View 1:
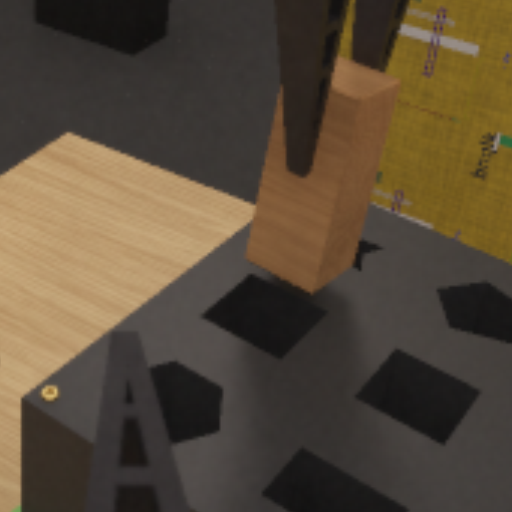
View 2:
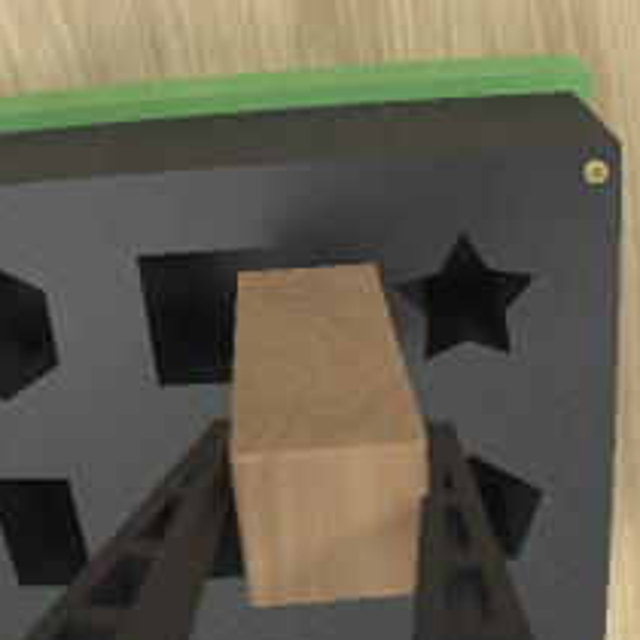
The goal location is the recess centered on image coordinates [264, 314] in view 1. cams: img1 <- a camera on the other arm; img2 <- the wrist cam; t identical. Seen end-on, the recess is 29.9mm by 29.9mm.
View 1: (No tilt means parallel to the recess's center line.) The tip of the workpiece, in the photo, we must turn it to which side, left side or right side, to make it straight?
right
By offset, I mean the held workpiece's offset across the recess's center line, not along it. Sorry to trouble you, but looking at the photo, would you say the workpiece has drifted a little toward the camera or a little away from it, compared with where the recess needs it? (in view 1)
away
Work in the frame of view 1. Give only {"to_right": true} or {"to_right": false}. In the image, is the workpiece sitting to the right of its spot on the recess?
{"to_right": true}
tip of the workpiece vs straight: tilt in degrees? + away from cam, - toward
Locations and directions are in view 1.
-5°
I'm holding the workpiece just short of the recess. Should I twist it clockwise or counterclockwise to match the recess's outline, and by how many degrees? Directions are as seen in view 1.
Counterclockwise, 2 degrees.
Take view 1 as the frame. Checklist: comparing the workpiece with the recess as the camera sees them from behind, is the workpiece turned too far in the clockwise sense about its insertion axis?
Yes
